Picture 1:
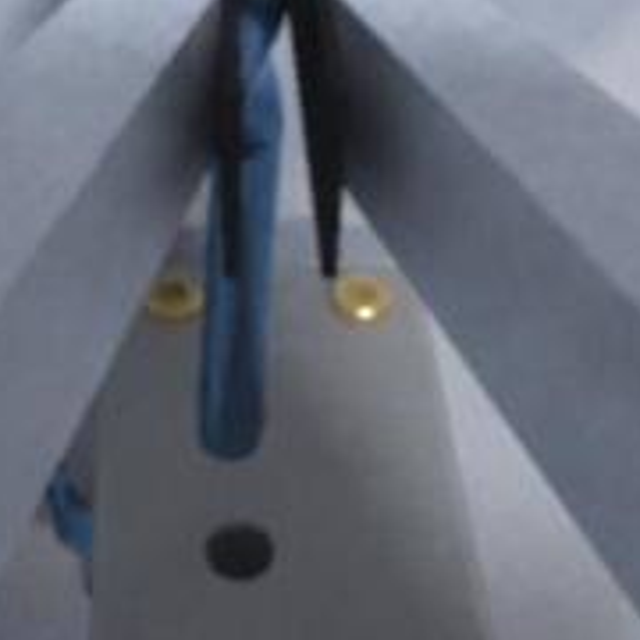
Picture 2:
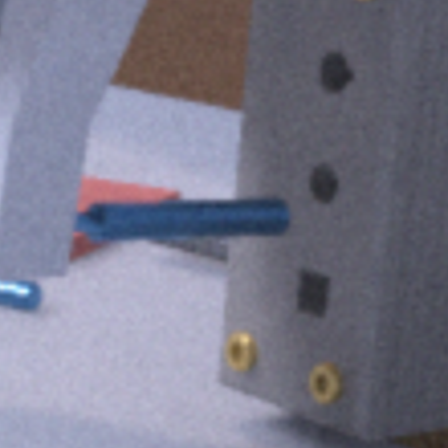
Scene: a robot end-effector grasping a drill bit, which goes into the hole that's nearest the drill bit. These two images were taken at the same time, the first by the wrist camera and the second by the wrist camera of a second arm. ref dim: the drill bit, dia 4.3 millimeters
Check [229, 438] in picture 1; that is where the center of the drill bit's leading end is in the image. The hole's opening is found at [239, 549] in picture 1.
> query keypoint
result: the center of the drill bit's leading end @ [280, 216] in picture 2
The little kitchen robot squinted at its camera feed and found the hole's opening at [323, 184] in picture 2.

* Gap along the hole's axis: 6.8 mm
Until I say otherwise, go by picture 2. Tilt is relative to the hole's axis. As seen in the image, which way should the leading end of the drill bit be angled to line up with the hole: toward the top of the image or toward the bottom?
top
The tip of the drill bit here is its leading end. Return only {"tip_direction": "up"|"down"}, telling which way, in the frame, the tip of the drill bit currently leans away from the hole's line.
{"tip_direction": "down"}
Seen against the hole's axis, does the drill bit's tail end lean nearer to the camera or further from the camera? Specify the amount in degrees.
1 degree further
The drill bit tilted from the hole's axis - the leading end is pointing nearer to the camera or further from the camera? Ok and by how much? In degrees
1 degree nearer
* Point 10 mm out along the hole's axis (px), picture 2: [257, 188]
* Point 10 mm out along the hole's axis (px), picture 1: [242, 443]
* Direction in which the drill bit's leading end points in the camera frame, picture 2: [0.76, -0.01, 0.65]
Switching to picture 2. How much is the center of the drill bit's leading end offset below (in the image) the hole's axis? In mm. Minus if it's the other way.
+3.3
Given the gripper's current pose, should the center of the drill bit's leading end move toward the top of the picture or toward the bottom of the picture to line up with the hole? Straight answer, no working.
Up
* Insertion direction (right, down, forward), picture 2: [0.75, -0.04, 0.66]
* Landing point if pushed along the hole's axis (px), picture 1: [227, 508]
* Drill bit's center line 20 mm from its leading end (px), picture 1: [242, 211]
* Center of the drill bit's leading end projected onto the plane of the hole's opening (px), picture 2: [324, 212]
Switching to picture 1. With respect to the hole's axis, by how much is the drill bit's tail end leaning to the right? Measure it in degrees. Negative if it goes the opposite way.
+1
